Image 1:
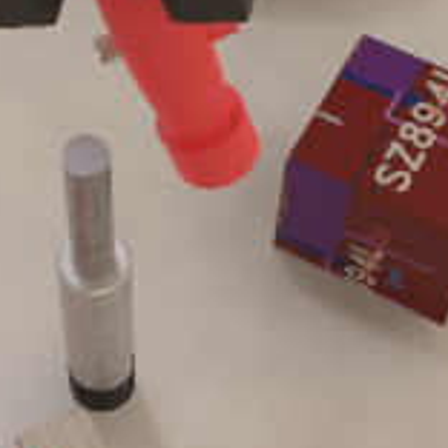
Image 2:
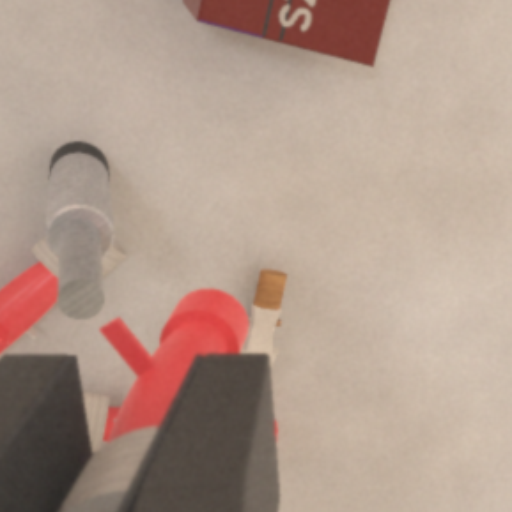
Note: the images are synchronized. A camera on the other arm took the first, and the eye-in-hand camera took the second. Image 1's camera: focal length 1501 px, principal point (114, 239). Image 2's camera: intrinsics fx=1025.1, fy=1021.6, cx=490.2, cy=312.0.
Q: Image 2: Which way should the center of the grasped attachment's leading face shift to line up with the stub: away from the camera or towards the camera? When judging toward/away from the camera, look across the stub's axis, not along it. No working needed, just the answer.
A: Towards
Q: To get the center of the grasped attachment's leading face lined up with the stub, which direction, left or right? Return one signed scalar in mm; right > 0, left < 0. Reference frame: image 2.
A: -19.8
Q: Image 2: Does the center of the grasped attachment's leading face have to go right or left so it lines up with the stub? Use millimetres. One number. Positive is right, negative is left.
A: -19.8
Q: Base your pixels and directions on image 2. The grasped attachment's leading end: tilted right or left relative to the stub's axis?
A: Right
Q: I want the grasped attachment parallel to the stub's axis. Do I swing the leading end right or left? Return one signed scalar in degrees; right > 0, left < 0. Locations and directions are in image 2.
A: -18
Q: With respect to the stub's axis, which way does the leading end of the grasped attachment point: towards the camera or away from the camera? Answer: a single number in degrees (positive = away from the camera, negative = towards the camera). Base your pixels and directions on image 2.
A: 0
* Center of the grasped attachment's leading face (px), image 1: (217, 153)
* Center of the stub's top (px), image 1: (85, 155)
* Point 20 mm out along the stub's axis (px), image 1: (80, 78)
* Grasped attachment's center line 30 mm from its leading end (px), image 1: (152, 19)
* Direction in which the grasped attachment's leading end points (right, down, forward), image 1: [0.32, 0.51, 0.80]
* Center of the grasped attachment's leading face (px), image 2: (211, 321)
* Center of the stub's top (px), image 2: (80, 299)
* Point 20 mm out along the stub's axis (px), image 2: (81, 348)
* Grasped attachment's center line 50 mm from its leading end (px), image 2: (125, 491)
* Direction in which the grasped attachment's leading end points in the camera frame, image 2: [-0.04, -0.40, 0.91]
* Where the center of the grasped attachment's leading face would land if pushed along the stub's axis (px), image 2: (204, 297)
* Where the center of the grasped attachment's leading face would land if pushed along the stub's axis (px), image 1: (214, 192)
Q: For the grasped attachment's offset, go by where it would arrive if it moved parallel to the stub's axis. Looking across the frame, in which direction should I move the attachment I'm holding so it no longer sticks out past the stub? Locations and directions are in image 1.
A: To the left.
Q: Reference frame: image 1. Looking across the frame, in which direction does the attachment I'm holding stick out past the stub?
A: To the right.
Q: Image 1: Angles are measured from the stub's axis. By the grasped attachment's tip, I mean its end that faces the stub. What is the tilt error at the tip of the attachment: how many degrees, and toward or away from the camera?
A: 4° toward the camera
